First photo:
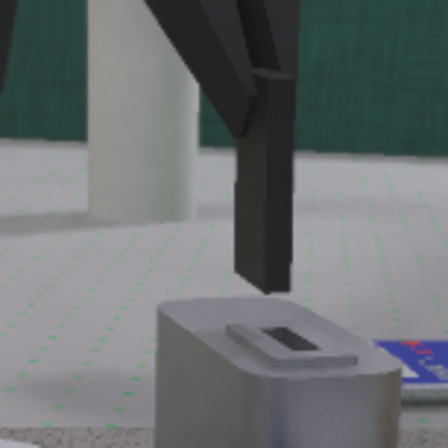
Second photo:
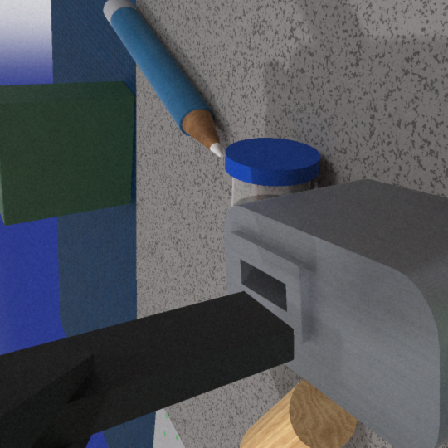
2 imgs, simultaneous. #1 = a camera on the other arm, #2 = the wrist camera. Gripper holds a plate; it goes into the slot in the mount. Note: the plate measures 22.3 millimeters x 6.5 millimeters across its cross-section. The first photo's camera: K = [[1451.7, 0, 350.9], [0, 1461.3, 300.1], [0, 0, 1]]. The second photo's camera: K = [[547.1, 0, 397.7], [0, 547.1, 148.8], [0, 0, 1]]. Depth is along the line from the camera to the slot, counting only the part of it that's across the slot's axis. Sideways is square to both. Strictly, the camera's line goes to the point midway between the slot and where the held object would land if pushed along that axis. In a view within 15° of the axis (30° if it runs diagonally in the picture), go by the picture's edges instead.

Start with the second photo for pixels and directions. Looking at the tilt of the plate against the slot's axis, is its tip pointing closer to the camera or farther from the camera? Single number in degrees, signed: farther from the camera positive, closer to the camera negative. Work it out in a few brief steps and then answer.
Tip at [267, 322]
30 mm back along its center line: [111, 371]
If it were straight, that would be at [114, 380]
The difference has a component of 0.8 px farther from the camera
At about 1.28 px/mm, that's 0.8 / 1.28 = 0.6 mm
Its tail end leans asin(0.6 / 30) = 1° that way, so its tip points closer to the camera
So: -1
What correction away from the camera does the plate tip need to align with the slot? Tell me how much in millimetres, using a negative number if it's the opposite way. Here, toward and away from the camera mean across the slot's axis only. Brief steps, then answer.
The second photo: tip at [267, 322], slot at [262, 283]
The first photo: tip at [262, 282], slot at [289, 338]
Let g be the gap along the axis, d the offset away from the second photo's camera, and s the offset downward in the second photo
s ≈ 8.6 mm
In the second photo it looks 0.9 mm out along the axis: 0.9 g + 0.43 d - 0.01 s = 0.9
In the first photo it looks -6.9 mm across the axis (right is positive): 0.75 d + 0.66 s = -6.9
Solving: g = 9.1 mm, d = -16.8 mm
So: 16.8
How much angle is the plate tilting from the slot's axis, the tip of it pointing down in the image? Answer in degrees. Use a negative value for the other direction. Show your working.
Tip at [267, 322]
30 mm back along its center line: [111, 371]
If it were straight, that would be at [114, 380]
The difference has a component of 8.8 px up in the image
At about 5.88 px/mm, that's 8.8 / 5.88 = 1.5 mm
Its tail end leans asin(1.5 / 30) = 3° that way, so its tip points down in the image
So: 3
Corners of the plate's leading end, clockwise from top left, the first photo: [234, 272], [259, 271], [291, 292], [264, 294]
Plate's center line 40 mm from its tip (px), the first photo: [264, 109]
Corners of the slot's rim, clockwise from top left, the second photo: [240, 258], [285, 284], [287, 312], [241, 283]
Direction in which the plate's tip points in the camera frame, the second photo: [0.76, -0.08, 0.64]
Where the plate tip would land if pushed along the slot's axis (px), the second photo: [304, 309]
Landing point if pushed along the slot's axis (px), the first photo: [260, 320]
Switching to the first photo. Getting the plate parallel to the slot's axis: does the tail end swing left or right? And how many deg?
Right, 1°
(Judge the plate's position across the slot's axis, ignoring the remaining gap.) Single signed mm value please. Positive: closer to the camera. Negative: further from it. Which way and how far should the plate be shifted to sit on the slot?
17.8
